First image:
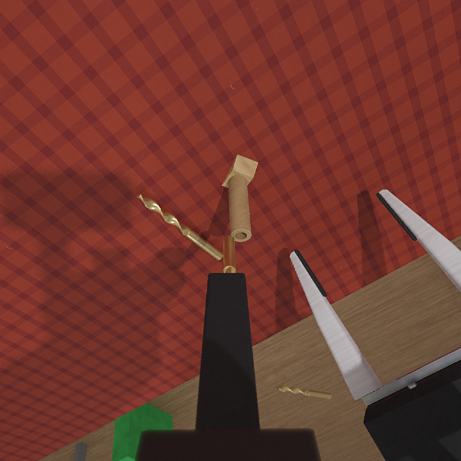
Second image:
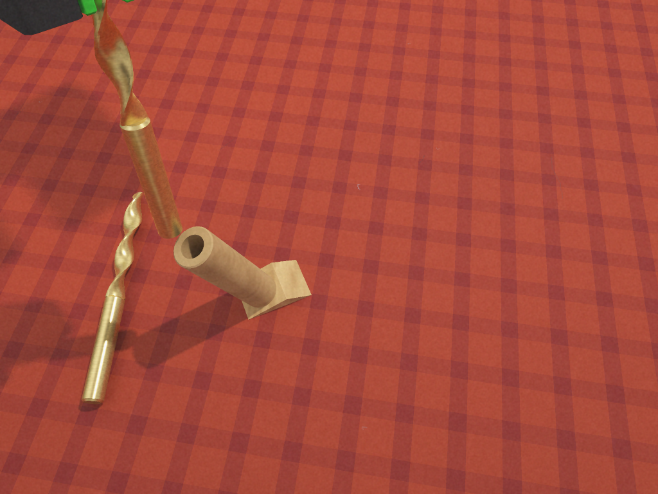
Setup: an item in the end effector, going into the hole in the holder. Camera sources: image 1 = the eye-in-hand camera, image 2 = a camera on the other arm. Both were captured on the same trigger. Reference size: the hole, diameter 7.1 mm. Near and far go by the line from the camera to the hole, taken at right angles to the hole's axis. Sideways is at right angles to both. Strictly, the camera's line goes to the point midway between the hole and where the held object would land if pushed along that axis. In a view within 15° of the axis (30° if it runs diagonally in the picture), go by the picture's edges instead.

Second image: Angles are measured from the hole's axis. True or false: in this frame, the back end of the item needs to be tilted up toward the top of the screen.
False
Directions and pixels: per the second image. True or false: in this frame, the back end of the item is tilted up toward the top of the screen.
True
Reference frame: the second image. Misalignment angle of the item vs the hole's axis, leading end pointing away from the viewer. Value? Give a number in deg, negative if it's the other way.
1.2
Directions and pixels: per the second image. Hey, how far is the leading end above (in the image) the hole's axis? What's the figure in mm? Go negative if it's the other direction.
0
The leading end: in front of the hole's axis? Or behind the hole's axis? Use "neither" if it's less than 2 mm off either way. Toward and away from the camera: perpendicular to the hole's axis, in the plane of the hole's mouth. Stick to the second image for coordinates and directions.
Behind
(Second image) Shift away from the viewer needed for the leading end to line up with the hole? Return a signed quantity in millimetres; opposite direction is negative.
-7
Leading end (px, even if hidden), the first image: [228, 239]
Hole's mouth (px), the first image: [240, 236]
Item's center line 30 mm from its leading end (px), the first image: [229, 266]
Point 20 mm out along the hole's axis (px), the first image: [242, 265]
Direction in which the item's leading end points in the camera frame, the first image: [-0.01, -0.42, 0.91]
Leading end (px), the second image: [170, 231]
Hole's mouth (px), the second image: [192, 246]
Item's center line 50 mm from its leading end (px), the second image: [113, 56]
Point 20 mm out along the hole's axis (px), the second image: [147, 217]
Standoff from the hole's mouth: 2 mm
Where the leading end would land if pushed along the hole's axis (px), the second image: [175, 234]
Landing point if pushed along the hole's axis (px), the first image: [228, 236]
